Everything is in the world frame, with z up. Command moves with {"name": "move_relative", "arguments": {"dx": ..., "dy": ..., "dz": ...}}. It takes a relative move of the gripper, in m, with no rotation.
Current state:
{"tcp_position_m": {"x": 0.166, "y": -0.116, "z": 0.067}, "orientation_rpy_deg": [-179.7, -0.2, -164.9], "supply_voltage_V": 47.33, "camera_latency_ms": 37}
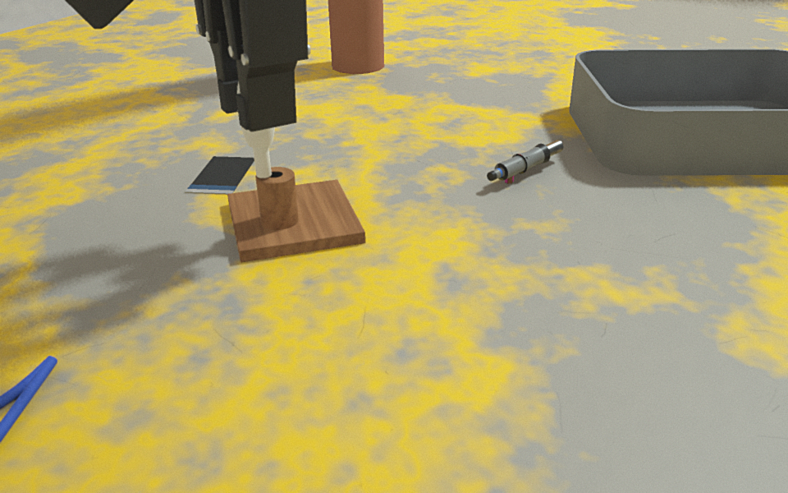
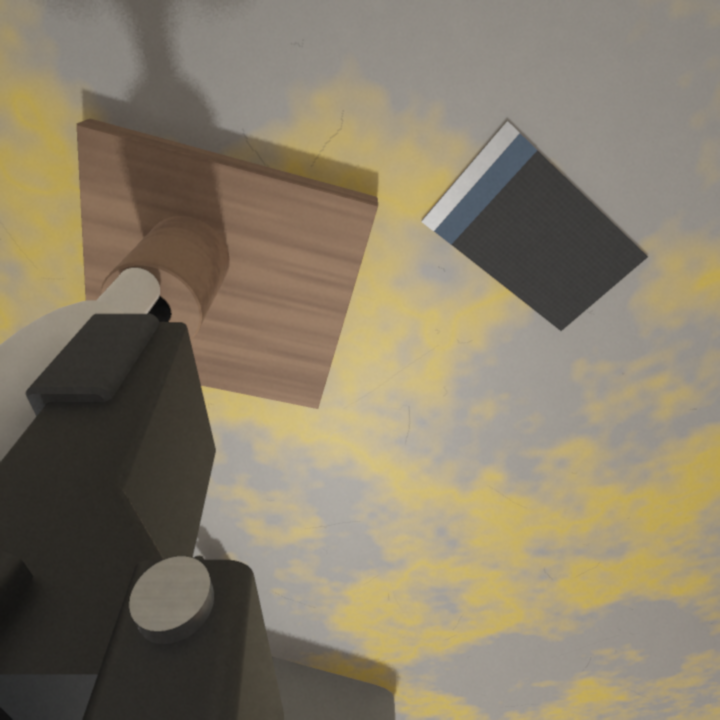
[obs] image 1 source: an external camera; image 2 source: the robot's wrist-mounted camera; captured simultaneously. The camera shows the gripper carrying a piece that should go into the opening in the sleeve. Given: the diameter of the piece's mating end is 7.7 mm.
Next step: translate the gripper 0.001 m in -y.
{"name": "move_relative", "arguments": {"dx": 0.000, "dy": -0.001, "dz": 0.000}}
